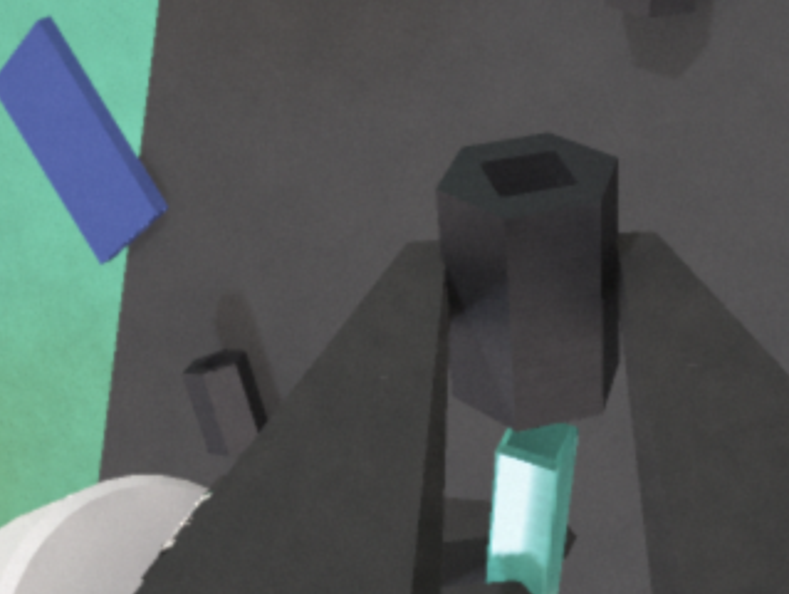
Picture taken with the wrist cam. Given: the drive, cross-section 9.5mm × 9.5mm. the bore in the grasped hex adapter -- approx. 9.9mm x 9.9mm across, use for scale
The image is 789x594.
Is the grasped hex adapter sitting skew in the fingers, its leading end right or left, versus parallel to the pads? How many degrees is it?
0 degrees

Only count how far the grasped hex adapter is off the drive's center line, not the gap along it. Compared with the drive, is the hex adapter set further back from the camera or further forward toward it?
Further forward

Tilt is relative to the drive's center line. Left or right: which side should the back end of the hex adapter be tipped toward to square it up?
Right

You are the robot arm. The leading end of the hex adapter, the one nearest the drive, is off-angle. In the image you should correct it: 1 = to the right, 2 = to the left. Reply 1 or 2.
2

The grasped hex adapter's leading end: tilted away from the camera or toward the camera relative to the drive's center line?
toward
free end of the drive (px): (538, 434)
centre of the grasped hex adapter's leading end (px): (536, 380)
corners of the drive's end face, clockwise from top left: (521, 408), (573, 424), (556, 461), (502, 445)
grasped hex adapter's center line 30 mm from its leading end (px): (528, 181)
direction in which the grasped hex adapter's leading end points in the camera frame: [0.06, 0.86, 0.51]
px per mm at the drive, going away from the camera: 5.1
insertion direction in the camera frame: [-0.04, 0.78, 0.62]
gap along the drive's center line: 13.2 mm
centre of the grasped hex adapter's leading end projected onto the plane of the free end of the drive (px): (529, 450)
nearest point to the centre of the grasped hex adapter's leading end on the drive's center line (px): (545, 365)
